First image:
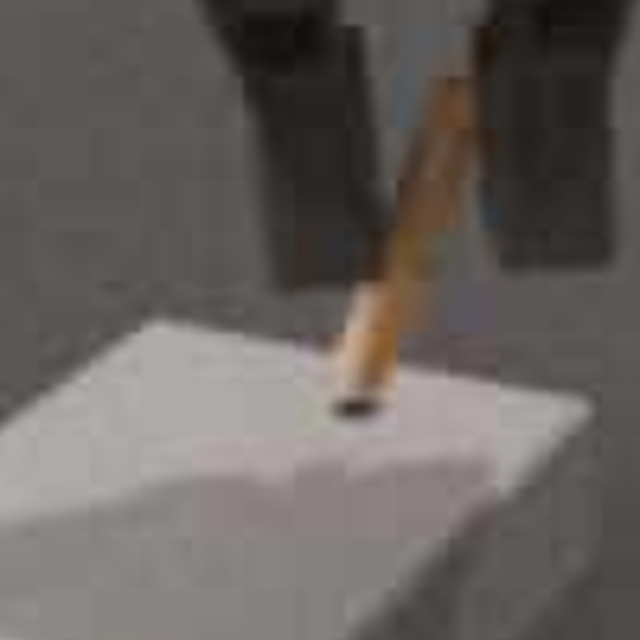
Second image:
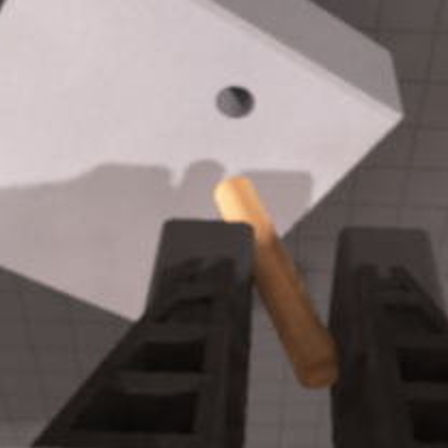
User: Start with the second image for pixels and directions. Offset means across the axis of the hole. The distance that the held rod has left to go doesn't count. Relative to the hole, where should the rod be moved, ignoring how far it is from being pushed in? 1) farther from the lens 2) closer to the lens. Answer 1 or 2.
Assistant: 2
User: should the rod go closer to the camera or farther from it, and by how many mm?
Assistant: closer to the camera, 8.9 mm
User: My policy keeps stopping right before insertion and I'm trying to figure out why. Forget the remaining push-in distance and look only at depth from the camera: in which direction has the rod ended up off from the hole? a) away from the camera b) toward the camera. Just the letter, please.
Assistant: a
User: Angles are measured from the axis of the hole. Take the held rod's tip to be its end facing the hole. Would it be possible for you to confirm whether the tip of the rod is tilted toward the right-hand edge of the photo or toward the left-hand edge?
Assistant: It is tilted toward the left-hand edge.
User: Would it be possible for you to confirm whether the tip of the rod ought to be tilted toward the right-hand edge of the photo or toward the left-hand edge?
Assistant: It ought to be tilted toward the right-hand edge.
